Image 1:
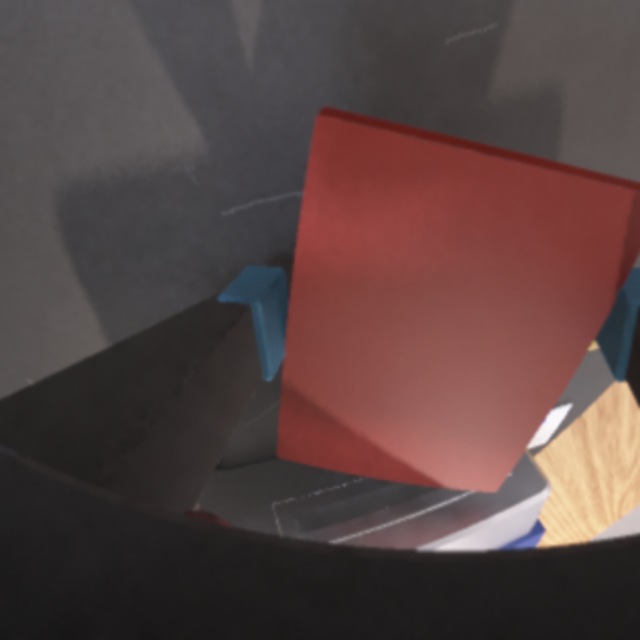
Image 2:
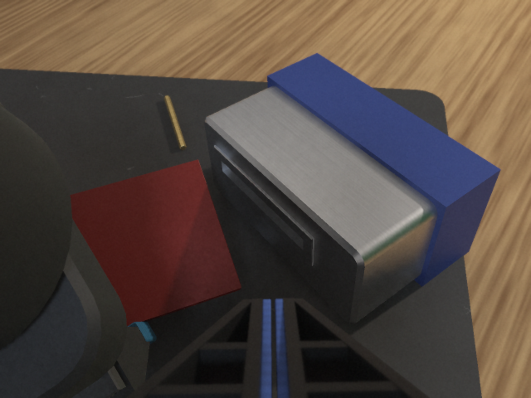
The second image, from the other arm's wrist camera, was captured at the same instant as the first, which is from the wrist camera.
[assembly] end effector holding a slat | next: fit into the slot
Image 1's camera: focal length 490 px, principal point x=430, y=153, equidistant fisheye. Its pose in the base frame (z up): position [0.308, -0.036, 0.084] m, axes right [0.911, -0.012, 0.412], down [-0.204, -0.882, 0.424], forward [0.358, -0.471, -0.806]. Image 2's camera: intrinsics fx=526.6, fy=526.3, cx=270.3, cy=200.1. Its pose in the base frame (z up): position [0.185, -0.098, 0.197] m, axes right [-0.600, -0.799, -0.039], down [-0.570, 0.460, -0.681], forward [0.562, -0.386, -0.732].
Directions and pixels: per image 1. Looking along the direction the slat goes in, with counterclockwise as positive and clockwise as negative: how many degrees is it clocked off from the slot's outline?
-26°
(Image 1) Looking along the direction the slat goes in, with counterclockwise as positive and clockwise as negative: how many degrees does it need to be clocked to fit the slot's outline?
26°
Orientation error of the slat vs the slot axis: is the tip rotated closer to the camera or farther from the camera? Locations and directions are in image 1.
Closer
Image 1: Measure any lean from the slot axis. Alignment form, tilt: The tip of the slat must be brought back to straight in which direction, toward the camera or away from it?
The tip must be brought back 3° away from the camera.
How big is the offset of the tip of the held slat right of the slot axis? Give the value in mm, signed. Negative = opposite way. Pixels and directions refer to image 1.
0
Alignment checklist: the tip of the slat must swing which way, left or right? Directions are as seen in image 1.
right
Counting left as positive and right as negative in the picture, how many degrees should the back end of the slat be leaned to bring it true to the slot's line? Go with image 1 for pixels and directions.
16°
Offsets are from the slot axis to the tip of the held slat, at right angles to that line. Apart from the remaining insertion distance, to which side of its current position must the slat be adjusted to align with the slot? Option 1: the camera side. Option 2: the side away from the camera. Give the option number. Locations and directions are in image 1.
2
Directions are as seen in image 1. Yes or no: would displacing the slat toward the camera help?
No
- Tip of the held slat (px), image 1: x=388, y=472
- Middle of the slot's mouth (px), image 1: x=392, y=495
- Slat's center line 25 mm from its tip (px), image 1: x=408, y=422
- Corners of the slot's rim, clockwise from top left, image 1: x=292, y=514, x=477, y=450, x=488, y=467, x=299, y=534
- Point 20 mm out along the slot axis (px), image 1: x=387, y=469
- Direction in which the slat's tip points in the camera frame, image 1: [-0.24, 0.90, 0.35]
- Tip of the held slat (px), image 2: x=219, y=222
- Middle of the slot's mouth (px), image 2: x=259, y=202
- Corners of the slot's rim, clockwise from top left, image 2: x=221, y=160, x=303, y=239, x=303, y=250, x=222, y=171
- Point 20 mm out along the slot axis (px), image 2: x=222, y=224
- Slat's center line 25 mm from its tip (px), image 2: x=162, y=240
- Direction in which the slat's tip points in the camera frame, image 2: [0.93, -0.28, 0.22]
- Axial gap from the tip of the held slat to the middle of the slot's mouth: 21 mm
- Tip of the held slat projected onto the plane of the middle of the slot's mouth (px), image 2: x=259, y=200
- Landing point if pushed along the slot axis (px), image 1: x=394, y=500
